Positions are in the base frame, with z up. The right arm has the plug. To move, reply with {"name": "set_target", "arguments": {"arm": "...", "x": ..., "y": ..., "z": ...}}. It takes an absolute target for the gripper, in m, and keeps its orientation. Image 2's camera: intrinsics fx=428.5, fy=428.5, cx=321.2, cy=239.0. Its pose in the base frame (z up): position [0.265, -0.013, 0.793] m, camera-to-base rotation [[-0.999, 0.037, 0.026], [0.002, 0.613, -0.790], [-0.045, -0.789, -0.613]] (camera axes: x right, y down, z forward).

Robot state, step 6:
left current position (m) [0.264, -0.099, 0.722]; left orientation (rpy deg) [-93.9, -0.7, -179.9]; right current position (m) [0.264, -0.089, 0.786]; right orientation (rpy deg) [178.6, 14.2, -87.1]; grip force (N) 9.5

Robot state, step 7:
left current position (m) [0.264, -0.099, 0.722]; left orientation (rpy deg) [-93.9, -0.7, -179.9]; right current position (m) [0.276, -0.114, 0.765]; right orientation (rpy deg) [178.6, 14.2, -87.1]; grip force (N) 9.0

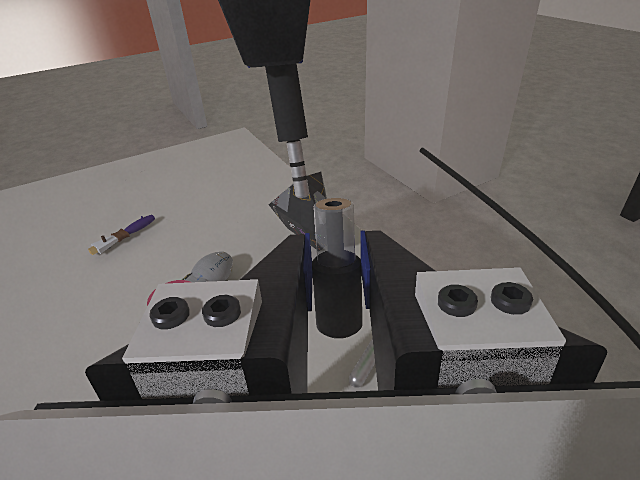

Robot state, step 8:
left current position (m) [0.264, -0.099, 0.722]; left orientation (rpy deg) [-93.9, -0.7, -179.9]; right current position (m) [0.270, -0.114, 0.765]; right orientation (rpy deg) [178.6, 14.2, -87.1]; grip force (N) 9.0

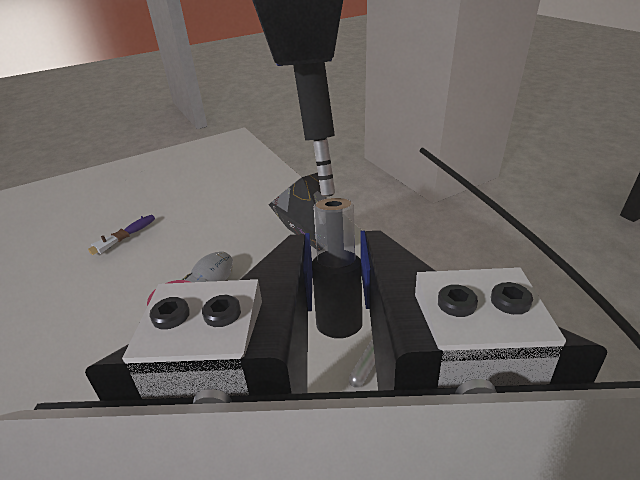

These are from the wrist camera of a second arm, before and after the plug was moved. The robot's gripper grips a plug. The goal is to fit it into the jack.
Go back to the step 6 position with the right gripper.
{"name": "set_target", "arguments": {"arm": "right", "x": 0.264, "y": -0.089, "z": 0.786}}

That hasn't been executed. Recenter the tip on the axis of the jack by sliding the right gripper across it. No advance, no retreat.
{"name": "set_target", "arguments": {"arm": "right", "x": 0.269, "y": -0.113, "z": 0.765}}
